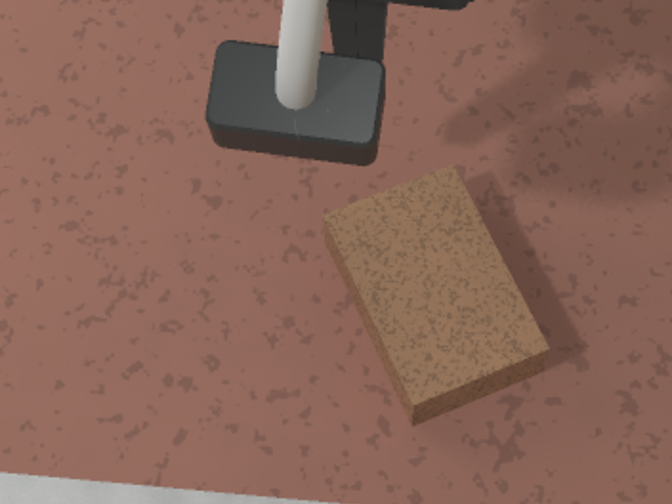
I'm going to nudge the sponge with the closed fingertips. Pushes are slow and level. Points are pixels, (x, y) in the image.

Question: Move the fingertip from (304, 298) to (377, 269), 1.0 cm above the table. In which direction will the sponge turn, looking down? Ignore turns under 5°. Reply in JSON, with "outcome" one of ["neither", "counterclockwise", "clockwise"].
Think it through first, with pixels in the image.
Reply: In the image, it goes mostly right.
The center of mass is at (432, 293).
The push's line passes above the center of mass.
Pushing right, above the center of mass, turns it clockwise.
Answer: {"outcome": "clockwise"}
